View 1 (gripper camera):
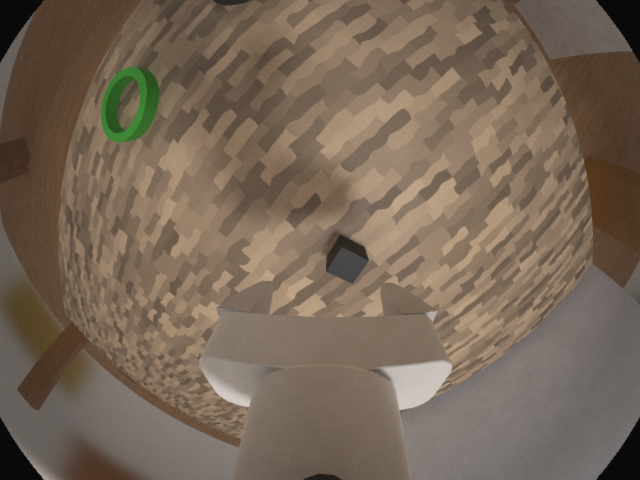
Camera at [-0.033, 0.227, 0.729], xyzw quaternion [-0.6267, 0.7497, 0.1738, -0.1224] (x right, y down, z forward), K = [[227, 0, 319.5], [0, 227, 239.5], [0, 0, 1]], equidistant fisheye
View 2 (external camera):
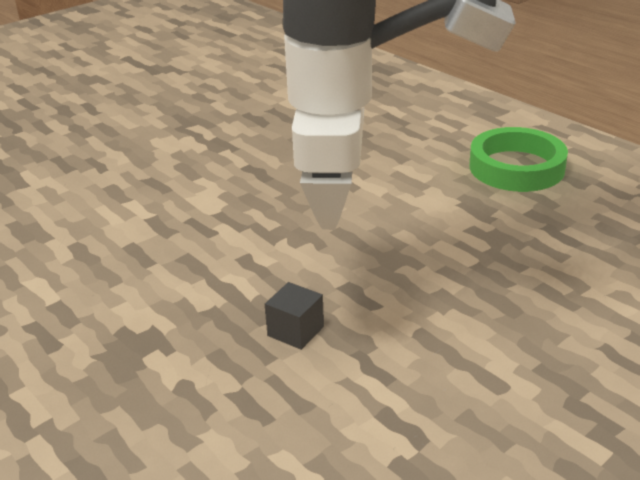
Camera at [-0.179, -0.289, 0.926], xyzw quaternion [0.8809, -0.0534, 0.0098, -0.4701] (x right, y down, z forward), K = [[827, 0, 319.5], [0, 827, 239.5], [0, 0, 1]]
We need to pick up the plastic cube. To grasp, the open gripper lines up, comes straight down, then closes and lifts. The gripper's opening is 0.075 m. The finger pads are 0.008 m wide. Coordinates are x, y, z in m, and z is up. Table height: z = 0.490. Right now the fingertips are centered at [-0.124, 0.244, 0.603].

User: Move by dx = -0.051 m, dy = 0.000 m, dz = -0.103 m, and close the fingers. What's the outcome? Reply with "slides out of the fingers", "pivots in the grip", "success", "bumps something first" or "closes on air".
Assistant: slides out of the fingers
